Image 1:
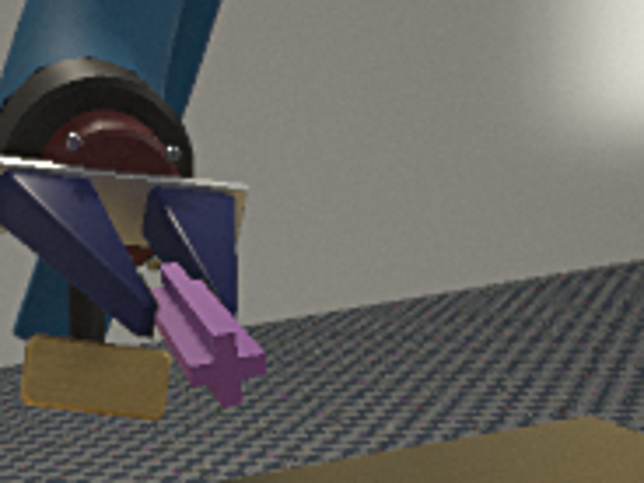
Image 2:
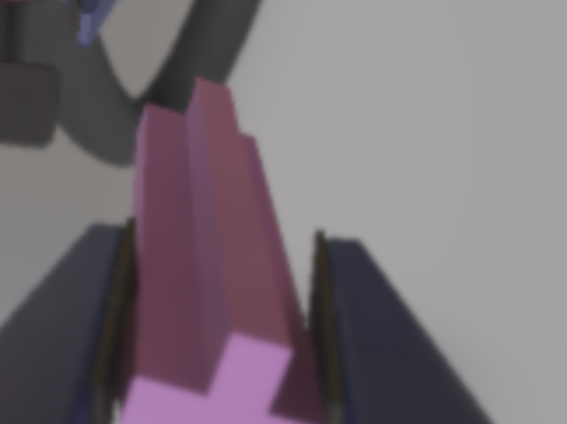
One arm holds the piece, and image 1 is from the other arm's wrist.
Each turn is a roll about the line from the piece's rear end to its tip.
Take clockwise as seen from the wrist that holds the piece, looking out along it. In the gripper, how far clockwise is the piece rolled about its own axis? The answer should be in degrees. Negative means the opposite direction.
16
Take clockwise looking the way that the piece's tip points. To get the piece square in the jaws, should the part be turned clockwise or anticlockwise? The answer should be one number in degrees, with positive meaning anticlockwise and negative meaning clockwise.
16
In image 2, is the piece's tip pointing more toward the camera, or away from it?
away
